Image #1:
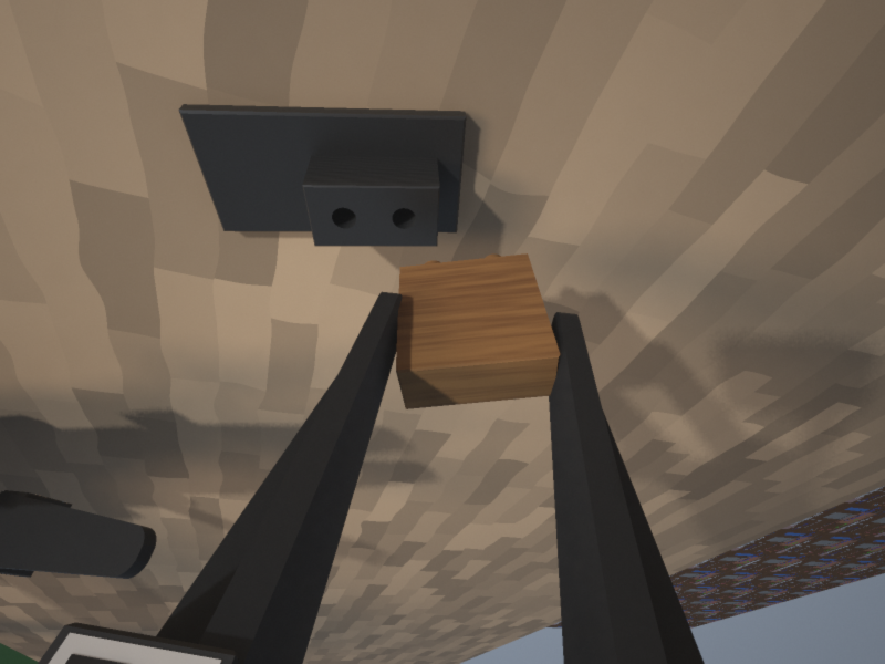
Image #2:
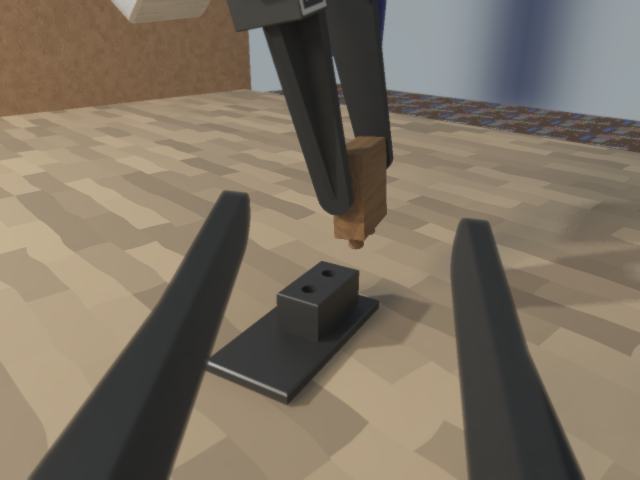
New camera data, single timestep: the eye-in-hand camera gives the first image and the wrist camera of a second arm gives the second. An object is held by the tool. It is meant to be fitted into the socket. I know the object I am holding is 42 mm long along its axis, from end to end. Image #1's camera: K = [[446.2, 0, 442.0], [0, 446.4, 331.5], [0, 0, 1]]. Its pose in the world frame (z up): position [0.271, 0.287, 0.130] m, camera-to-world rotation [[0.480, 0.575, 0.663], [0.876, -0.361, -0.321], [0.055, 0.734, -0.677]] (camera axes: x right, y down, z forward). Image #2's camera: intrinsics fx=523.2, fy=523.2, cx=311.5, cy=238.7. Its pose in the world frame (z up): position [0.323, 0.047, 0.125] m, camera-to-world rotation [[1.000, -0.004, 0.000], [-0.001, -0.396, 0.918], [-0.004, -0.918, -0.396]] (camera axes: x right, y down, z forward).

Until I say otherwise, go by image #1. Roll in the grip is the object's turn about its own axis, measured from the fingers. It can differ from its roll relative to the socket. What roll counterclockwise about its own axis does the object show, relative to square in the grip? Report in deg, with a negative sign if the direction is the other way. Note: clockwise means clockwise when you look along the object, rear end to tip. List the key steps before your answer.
Across its tip, its midline runs from [422, 270] to [504, 261]
Square in the fingers, that would run from [421, 265] to [503, 265]
So it's rolled about 8° counterclockwise
Final answer: 8

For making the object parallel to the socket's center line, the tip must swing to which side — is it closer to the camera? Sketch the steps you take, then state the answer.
Tip at [463, 265]
30 mm back along its center line: [473, 342]
If it were straight, that would be at [474, 347]
The difference has a component of 5.3 px closer to the camera
At about 2.86 px/mm, that's 5.3 / 2.86 = 1.9 mm
Its rear end leans asin(1.9 / 30) = 4° that way, so its tip points farther from the camera
Final answer: yes

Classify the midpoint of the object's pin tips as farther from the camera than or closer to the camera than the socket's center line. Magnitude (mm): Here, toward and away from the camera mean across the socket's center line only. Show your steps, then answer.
Image #1: tip at [463, 265], socket at [374, 218]
Image #2: tip at [362, 239], socket at [319, 281]
Let g be the gap along the axis, d the offset away from image #1's camera, and s the offset to the right in image #1
s ≈ 24.3 mm
In image #1 it looks 9.6 mm out along the axis: 0.55 g + 0.82 d - 0.14 s = 9.6
In image #2 it looks 18.3 mm out along the axis: 0.88 g - 0.22 d + 0.41 s = 18.3
Solving: g = 11.5 mm, d = 8.1 mm
Final answer: farther, 8.1 mm

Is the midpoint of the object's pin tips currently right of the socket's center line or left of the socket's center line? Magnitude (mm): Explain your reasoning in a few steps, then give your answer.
Tip at [463, 265], socket at [374, 218]
Gap along the axis ≈ 11.5 mm
Pushed straight in, it lands at [459, 241]
Its miss has a component of 84.6 px right
Scale that way ≈ 3.49 px/mm
Offset = 84.6 / 3.49 = 24.2 mm
Final answer: right, 24.2 mm

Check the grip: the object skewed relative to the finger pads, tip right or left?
left

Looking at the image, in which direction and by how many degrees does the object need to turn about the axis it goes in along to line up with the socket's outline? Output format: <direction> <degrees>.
clockwise 8

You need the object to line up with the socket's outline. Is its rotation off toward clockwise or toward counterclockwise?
It's off toward counterclockwise.
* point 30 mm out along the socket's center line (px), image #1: [367, 290]
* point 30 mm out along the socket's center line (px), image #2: [319, 214]
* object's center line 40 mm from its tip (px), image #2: [359, 150]
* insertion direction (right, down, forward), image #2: [0.00, 0.92, 0.40]
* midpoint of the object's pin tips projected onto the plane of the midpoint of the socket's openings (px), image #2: [361, 263]

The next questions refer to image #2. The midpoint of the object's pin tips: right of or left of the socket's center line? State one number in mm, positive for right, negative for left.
18.0

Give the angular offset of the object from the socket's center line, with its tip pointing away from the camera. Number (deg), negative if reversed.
-1
